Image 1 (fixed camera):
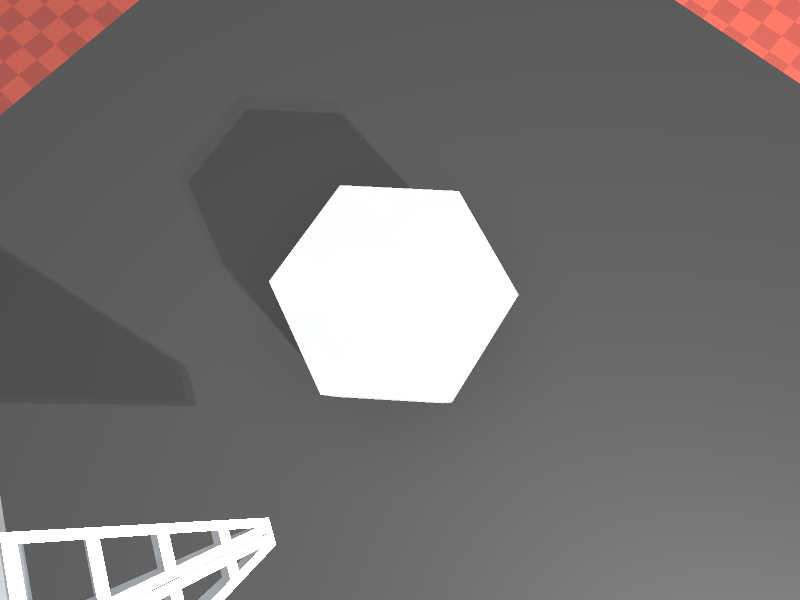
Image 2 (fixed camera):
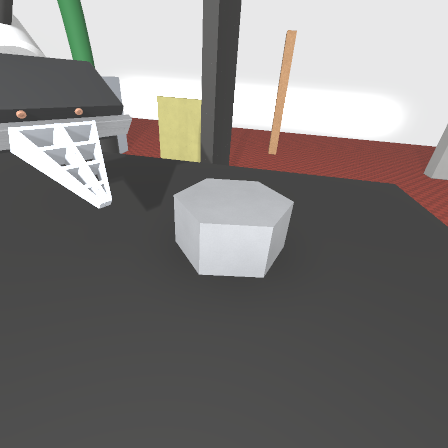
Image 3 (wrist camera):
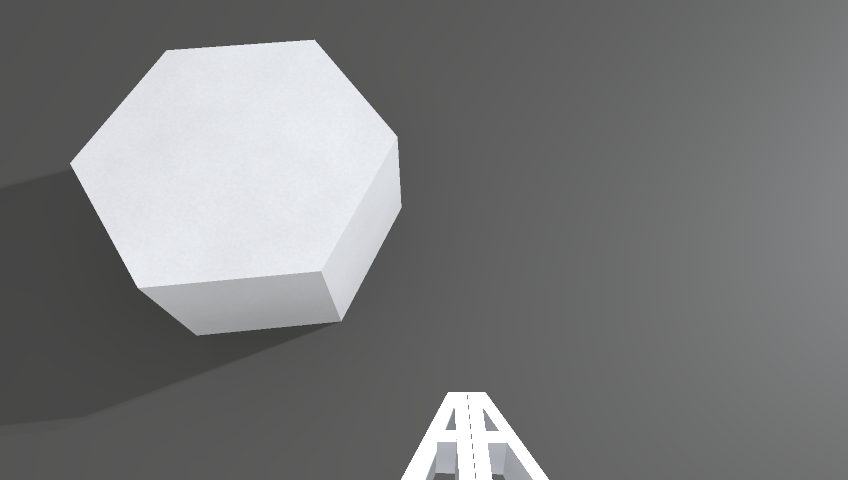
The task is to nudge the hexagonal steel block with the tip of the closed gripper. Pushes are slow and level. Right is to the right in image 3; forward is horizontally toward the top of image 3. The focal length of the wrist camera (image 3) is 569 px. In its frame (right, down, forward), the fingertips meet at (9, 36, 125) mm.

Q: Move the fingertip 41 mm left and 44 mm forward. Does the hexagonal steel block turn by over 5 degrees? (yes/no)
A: no
